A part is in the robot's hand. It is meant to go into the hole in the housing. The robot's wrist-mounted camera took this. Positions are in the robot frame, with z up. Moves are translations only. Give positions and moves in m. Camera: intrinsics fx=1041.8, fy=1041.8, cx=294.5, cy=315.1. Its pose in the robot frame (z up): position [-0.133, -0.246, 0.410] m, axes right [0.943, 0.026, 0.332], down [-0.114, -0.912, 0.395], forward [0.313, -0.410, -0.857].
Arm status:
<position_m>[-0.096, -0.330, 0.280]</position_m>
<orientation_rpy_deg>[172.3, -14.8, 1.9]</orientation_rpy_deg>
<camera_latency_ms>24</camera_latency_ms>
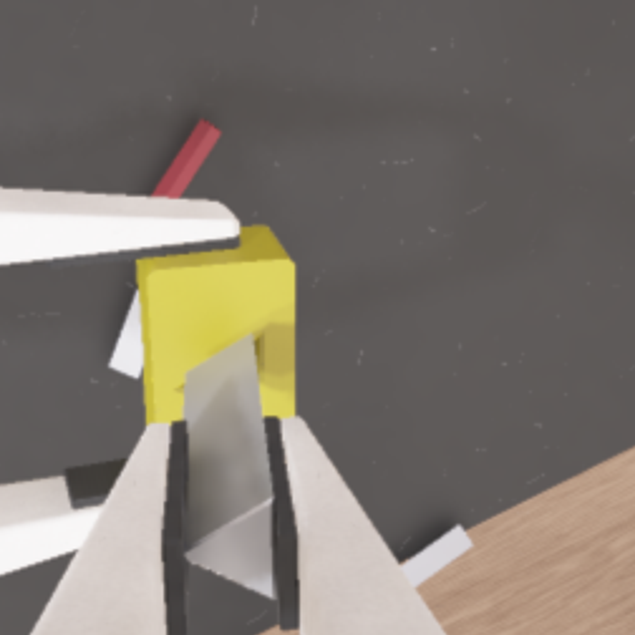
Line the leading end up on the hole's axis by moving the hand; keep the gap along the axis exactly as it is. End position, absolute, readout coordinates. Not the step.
[-0.094, -0.336, 0.280]
